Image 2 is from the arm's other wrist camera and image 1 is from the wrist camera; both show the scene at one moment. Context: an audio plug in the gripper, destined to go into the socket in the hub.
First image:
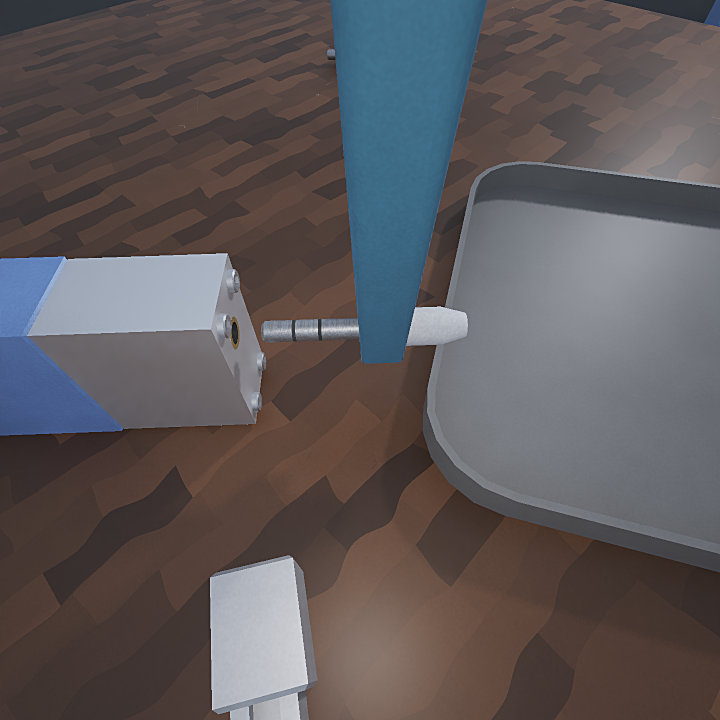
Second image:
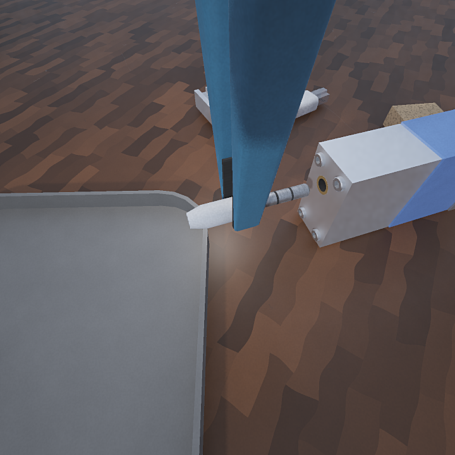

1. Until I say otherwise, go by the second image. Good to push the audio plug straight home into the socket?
Yes. It's lined up and straight, so slide it straight in.
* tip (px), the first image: (262, 331)
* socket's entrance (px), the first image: (234, 333)
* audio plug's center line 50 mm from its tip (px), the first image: (432, 326)
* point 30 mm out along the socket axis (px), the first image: (337, 329)
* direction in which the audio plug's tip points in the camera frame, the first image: [-1.00, 0.04, -0.01]
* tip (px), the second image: (307, 189)
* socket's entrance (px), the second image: (322, 185)
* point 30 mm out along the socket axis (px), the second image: (265, 200)
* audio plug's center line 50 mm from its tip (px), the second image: (208, 215)
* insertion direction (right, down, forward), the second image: [0.95, -0.26, 0.17]
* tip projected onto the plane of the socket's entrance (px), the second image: (322, 185)
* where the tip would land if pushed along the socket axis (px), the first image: (234, 332)
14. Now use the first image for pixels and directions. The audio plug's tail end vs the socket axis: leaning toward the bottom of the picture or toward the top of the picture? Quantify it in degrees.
down, 0.1°
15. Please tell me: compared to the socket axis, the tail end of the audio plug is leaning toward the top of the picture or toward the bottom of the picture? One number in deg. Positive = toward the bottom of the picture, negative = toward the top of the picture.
0.1
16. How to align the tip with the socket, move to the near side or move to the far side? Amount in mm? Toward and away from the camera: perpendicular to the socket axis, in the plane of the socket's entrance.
near side, 0.1 mm
